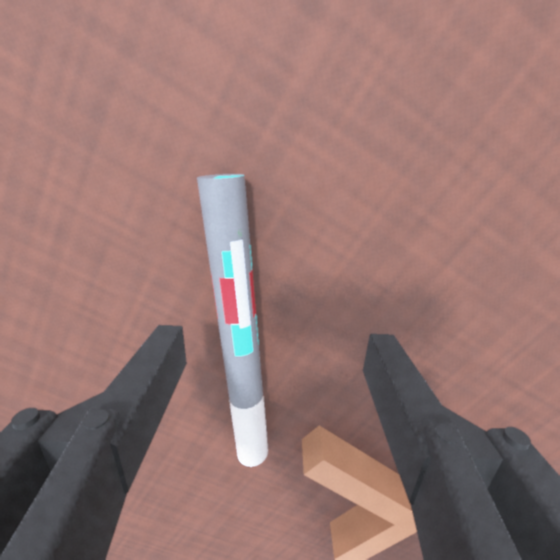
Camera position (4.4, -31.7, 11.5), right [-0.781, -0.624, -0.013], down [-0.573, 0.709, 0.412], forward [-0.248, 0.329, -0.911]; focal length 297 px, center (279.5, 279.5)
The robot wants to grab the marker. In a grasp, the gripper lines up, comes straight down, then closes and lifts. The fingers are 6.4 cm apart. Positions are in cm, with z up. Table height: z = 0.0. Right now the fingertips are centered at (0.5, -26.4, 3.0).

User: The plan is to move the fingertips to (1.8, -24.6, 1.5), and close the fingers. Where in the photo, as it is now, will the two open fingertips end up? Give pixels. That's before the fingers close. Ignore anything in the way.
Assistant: (145, 334) and (301, 340)

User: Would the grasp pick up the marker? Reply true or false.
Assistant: false

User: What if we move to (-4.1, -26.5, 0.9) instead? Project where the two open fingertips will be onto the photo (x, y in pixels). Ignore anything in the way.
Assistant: (287, 368) and (427, 373)
